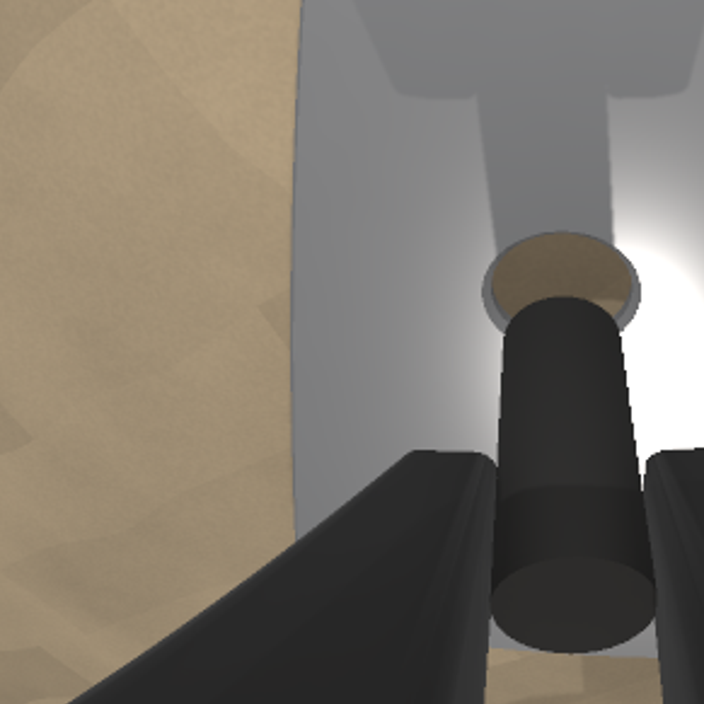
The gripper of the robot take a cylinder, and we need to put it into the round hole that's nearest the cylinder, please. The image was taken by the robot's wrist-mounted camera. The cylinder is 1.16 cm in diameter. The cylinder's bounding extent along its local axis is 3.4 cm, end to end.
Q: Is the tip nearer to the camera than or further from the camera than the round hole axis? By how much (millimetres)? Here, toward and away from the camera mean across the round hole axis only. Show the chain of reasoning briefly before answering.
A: Tip at [562, 344], round hole at [561, 295]
Gap along the axis ≈ 5.3 mm
Pushed straight in, it lands at [562, 311]
Its miss has a component of 16.1 px further from the camera
Scale that way ≈ 7.43 px/mm
Offset = 16.1 / 7.43 = 2.2 mm
=> 2.2 mm further
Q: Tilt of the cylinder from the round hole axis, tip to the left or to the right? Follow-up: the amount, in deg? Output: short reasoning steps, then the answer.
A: Tip at [562, 344]
30 mm back along its center line: [572, 566]
If it were straight, that would be at [563, 589]
The difference has a component of 8.7 px to the right
At about 13.7 px/mm, that's 8.7 / 13.7 = 0.6 mm
Its back end leans asin(0.6 / 30) = 1° that way, so its tip points to the left
=> 1° left
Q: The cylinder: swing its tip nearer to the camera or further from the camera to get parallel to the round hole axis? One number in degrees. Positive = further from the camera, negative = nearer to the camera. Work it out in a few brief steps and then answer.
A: Tip at [562, 344]
30 mm back along its center line: [572, 566]
If it were straight, that would be at [563, 589]
The difference has a component of 21.5 px nearer to the camera
At about 7.24 px/mm, that's 21.5 / 7.24 = 3.0 mm
Its back end leans asin(3.0 / 30) = 6° that way, so its tip points further from the camera
=> -6
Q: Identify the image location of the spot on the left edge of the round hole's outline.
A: [490, 294]
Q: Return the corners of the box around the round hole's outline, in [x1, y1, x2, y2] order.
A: [490, 238, 632, 347]
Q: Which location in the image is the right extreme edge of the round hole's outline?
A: [632, 294]
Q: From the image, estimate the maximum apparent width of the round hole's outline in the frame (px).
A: 142
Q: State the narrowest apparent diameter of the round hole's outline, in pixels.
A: 108
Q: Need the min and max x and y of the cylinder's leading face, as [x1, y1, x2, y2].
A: [503, 296, 621, 389]
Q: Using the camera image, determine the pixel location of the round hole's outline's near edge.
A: [561, 238]
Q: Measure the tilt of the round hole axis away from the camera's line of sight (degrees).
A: 38
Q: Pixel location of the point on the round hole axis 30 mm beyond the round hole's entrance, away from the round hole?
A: [562, 521]
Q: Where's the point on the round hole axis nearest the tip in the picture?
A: [561, 328]
